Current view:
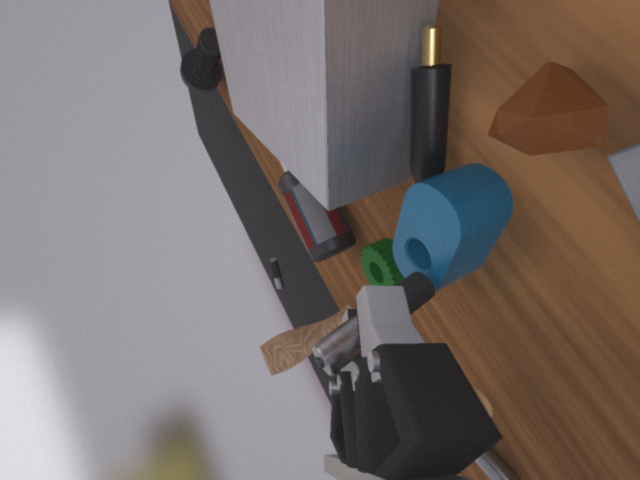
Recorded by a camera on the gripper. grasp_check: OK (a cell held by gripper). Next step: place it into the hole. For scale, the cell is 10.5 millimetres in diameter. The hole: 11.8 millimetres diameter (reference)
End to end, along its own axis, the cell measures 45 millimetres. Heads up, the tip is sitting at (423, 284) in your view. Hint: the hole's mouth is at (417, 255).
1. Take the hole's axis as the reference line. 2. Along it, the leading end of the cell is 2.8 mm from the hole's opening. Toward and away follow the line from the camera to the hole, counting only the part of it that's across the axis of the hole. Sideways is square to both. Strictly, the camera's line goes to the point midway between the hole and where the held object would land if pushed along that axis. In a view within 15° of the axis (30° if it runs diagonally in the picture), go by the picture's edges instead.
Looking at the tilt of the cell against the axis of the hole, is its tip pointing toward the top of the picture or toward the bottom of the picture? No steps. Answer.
up
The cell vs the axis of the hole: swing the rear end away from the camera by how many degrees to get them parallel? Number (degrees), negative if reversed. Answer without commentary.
0
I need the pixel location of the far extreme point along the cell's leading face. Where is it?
(416, 287)
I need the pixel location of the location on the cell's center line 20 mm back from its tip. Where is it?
(381, 316)
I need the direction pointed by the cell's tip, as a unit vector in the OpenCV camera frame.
[0.80, -0.47, 0.38]
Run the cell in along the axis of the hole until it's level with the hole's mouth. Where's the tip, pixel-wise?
(429, 280)
